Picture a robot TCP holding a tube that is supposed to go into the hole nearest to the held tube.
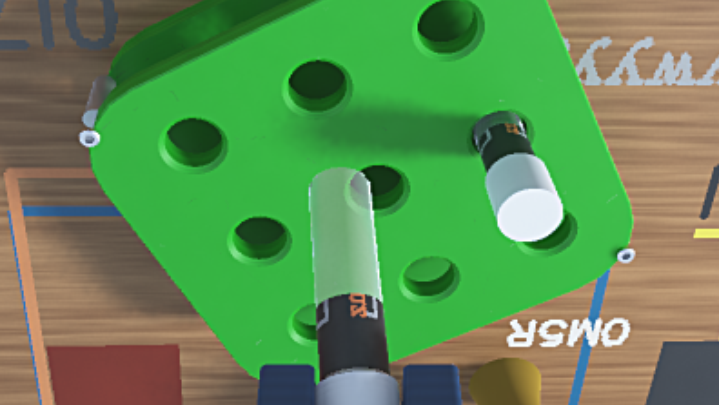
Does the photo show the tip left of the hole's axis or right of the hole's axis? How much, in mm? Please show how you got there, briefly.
Tip at (338, 183), hole at (317, 89)
Gap along the axis ≈ 35.9 mm
Pushed straight in, it lands at (327, 78)
Its miss has a component of 11.0 px right
Scale that way ≈ 4.95 px/mm
Offset = 11.0 / 4.95 = 2.2 mm
So: right, 2.2 mm
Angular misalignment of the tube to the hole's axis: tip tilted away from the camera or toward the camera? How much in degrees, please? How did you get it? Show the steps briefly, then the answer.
If it were straight, the tube would be seen about 36° from end-on
It's seen about 56° from end-on
Its back end leans 56 - 36 = 20° away from the camera, so its tip points toward the camera
So: toward, 20°
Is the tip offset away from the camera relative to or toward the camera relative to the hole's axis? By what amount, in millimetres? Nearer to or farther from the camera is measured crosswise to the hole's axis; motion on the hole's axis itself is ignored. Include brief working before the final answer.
Tip at (338, 183), hole at (317, 89)
Gap along the axis ≈ 35.9 mm
Pushed straight in, it lands at (327, 78)
Its miss has a component of 9.3 px toward the camera
Scale that way ≈ 4.29 px/mm
Offset = 9.3 / 4.29 = 2.2 mm
So: toward, 2.2 mm
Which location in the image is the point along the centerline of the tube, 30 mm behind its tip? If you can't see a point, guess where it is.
(352, 349)
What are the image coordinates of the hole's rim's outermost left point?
(287, 92)
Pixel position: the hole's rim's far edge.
(320, 114)
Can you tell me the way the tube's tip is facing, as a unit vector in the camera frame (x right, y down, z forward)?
[-0.07, -0.78, 0.62]
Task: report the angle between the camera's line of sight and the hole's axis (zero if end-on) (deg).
30°
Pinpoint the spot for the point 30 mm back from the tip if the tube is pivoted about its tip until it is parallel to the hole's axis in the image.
(352, 305)
